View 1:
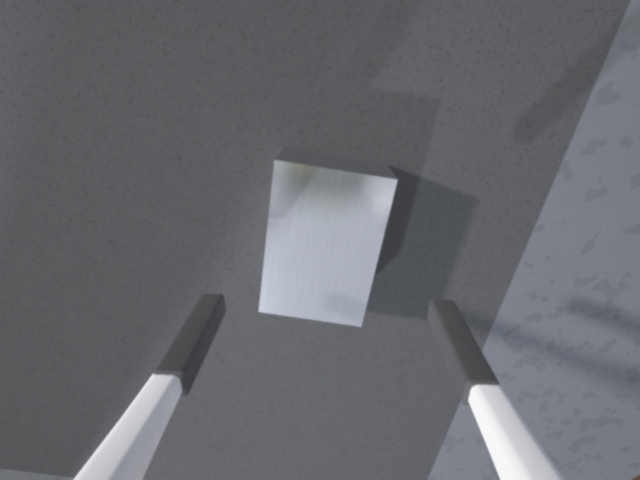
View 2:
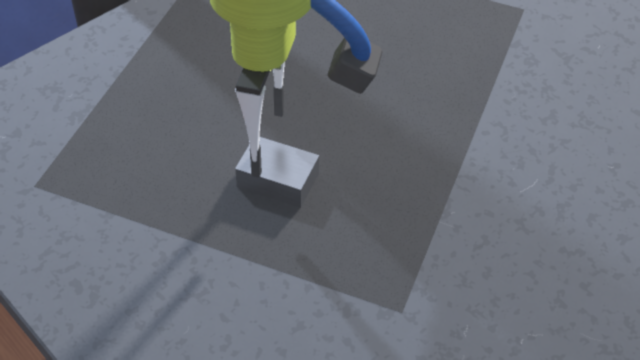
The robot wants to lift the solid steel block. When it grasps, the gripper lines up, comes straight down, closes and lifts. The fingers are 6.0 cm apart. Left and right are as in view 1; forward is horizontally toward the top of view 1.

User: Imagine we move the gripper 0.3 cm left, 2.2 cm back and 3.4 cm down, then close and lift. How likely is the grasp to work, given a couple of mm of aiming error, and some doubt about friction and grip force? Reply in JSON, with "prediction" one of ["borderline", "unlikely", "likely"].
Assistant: {"prediction": "borderline"}
